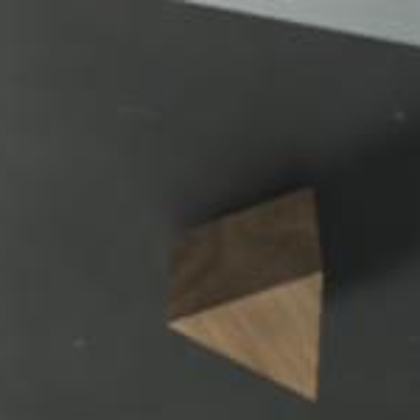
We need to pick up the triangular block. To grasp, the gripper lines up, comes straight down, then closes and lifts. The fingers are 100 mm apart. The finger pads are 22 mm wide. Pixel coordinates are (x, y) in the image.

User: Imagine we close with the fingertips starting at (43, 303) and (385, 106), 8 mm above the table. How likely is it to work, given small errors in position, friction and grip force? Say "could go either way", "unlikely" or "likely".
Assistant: could go either way
